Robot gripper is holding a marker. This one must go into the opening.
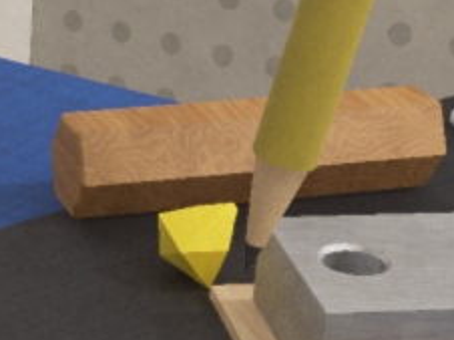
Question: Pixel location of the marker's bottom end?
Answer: (246, 269)

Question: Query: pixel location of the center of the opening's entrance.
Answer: (354, 259)

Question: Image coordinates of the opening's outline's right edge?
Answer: (387, 263)

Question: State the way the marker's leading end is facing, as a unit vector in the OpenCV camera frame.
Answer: [-0.20, 0.85, 0.49]

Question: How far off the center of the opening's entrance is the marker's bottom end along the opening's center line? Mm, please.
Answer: 2.5 mm

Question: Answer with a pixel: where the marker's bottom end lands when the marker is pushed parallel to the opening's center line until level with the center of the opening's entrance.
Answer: (245, 277)

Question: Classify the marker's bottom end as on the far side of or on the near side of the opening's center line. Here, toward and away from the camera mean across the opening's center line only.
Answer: Near side

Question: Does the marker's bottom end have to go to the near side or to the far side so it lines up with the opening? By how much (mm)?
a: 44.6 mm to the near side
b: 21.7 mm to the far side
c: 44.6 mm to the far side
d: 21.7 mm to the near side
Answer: b

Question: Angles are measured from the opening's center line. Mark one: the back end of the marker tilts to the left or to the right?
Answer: right

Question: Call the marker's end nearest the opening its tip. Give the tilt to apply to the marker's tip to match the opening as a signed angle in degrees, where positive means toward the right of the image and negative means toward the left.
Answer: +10°
